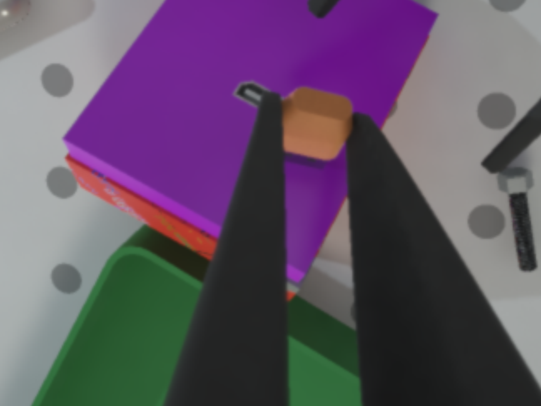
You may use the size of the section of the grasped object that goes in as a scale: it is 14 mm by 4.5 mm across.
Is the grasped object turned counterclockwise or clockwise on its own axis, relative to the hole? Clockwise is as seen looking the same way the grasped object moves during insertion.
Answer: Counterclockwise

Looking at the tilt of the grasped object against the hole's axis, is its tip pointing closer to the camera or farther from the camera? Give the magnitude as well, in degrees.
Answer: Closer, 8.0 deg

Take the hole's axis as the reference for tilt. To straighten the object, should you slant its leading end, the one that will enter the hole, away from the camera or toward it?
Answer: away

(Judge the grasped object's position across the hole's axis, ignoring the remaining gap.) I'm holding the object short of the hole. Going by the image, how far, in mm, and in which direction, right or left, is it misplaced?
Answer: 12.7 mm, right

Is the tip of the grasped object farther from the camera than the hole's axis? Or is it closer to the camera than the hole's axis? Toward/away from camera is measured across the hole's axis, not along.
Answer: Closer

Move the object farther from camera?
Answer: Yes

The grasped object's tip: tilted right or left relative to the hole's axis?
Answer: Left

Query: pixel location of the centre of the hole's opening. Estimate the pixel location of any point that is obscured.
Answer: (264, 99)

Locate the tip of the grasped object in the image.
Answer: (297, 156)

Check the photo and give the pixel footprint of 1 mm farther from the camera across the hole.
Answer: 3.5

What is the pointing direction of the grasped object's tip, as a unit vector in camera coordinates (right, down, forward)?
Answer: [-0.24, 0.49, 0.84]

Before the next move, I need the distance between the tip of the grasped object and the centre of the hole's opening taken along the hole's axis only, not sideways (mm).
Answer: 0.7 mm

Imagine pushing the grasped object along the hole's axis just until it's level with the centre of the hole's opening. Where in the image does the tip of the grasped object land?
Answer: (297, 157)
